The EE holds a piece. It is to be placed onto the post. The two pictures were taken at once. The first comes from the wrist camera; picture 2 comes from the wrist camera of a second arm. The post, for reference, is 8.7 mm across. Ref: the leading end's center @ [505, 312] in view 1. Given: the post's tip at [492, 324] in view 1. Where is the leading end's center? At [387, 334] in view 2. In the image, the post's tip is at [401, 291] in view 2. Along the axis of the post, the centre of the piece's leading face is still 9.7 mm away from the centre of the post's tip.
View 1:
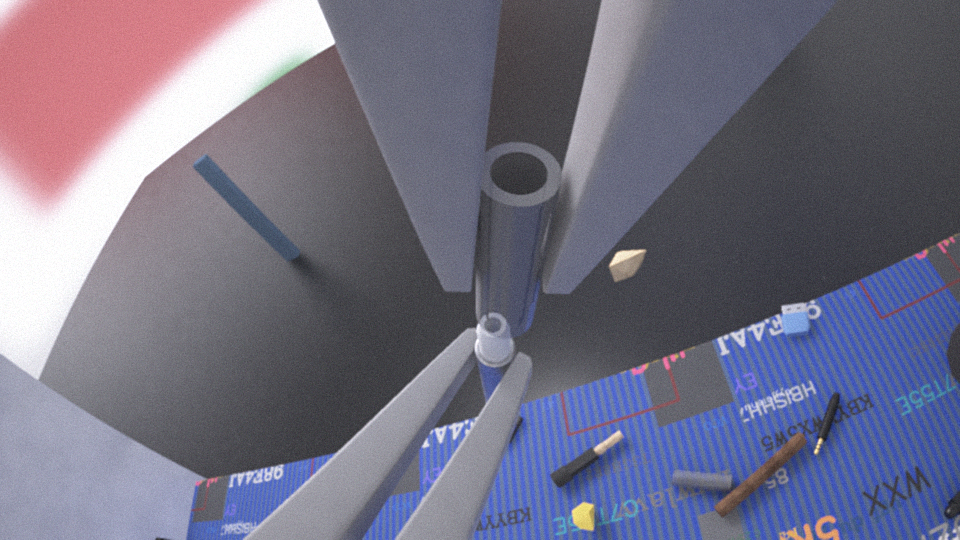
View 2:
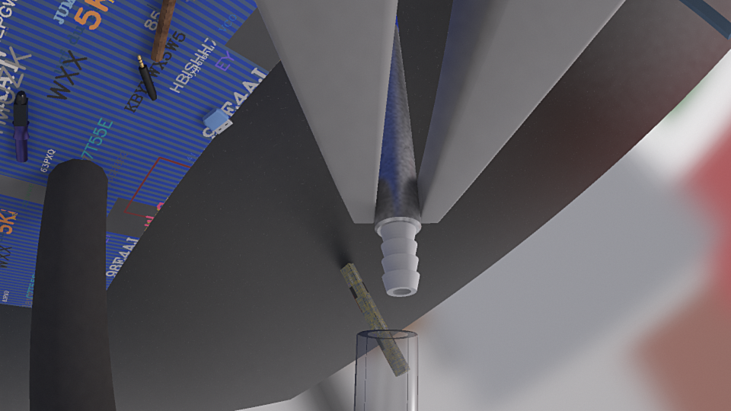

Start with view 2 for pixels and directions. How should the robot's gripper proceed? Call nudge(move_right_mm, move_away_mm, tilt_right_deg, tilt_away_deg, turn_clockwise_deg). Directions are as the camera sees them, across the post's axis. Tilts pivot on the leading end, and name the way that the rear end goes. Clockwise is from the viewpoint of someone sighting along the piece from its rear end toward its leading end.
nudge(3.5, -0.3, 3, -3, 0)
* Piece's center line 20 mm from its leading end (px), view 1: [509, 268]
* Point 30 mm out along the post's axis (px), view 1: [486, 265]
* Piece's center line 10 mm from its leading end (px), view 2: [386, 379]
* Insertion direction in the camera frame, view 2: [-0.02, -0.85, 0.52]
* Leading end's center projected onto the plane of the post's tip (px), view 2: [386, 293]
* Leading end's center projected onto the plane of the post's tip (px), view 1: [505, 329]
